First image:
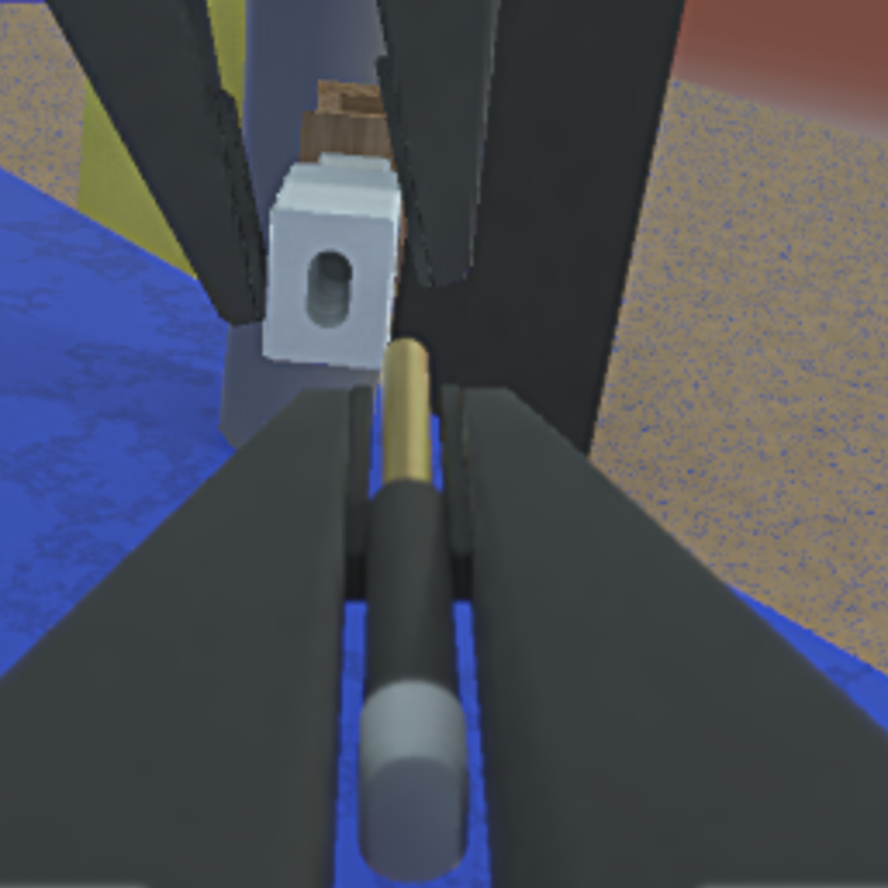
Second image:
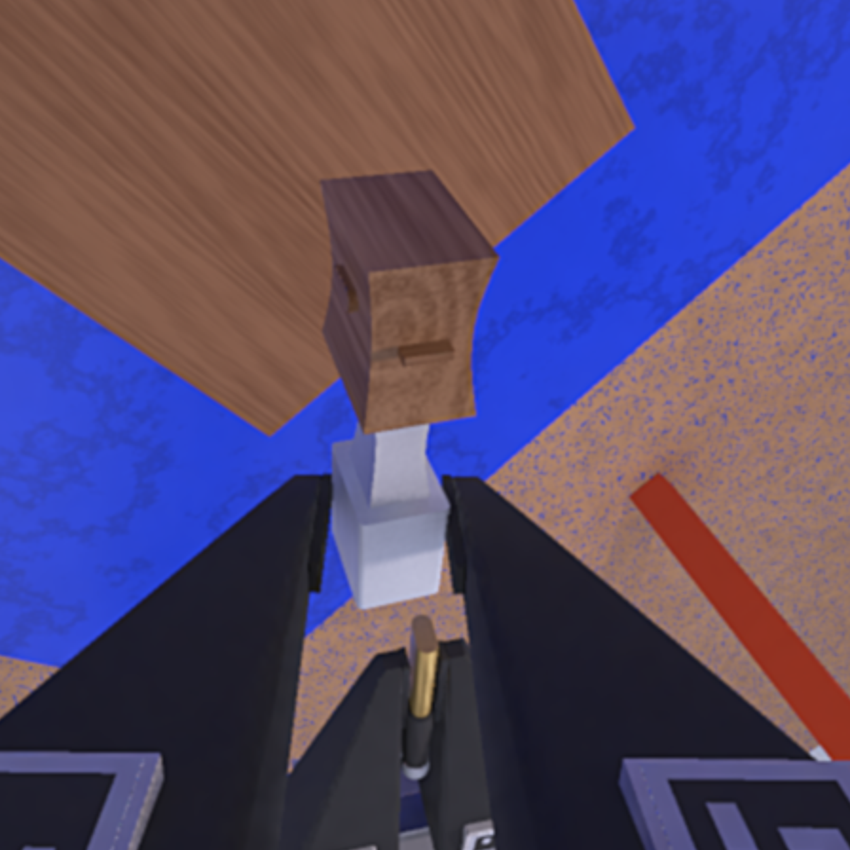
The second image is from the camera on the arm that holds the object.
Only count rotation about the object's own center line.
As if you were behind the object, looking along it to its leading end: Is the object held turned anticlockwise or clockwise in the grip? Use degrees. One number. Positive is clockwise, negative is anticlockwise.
-17

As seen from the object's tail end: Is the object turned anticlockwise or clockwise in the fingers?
anticlockwise

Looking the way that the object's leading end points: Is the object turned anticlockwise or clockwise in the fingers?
anticlockwise
